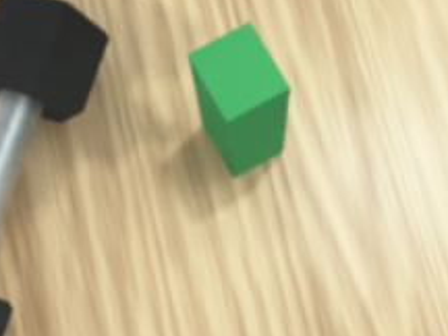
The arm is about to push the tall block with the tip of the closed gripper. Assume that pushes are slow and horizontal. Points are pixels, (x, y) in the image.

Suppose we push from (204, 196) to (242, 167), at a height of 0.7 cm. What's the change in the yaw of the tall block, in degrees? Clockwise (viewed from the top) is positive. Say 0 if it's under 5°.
-24
